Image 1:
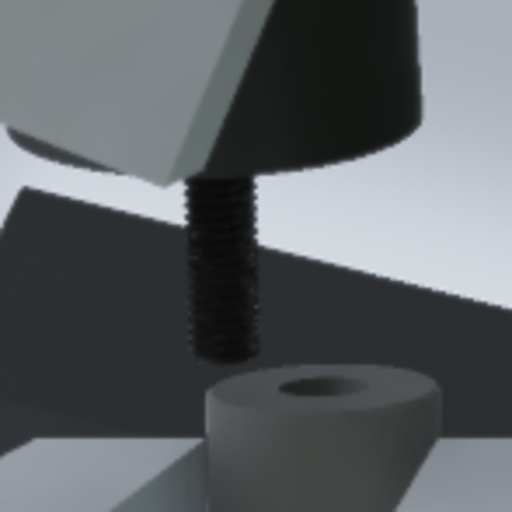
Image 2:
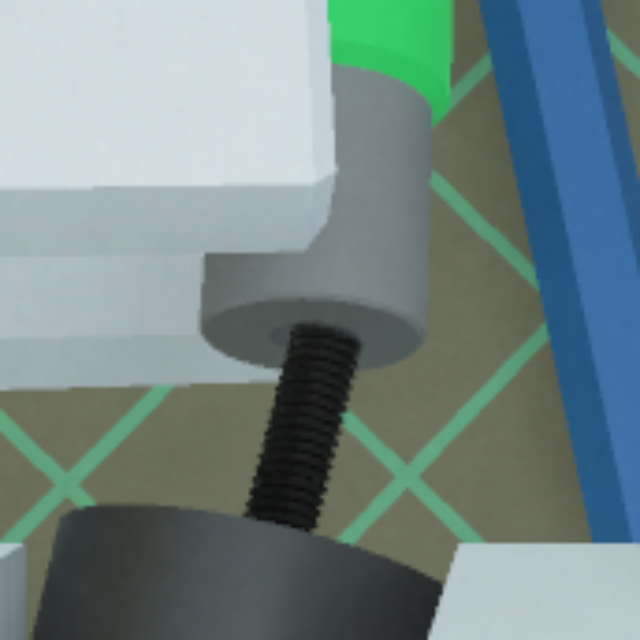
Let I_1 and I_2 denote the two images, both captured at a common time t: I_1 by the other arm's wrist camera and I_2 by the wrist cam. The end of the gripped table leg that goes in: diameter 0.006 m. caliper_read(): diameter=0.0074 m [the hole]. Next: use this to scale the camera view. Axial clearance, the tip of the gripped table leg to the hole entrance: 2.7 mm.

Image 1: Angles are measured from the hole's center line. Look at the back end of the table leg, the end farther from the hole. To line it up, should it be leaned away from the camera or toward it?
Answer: Away
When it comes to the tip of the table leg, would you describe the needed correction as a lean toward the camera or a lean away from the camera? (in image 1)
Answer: Toward
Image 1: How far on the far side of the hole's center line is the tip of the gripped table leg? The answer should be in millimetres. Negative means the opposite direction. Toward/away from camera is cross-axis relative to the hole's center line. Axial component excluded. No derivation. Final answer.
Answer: 2.2
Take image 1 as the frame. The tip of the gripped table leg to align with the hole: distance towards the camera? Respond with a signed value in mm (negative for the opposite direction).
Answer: 2.2
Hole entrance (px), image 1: [323, 386]
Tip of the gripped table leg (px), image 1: [225, 352]
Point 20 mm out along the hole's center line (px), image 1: [319, 141]
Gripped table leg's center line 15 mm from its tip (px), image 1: [219, 176]
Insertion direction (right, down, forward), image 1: [0.00, 1.00, 0.09]
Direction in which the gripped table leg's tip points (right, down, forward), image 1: [-0.02, 0.96, 0.27]
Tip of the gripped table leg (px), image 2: [327, 334]
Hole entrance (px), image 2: [312, 337]
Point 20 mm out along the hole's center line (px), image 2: [300, 571]
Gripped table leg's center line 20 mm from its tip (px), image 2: [267, 575]
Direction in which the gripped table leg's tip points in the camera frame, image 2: [0.19, -0.90, 0.39]
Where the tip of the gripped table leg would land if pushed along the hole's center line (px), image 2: [329, 303]
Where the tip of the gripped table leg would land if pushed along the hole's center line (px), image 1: [225, 384]
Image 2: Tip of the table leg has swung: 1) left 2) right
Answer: 2
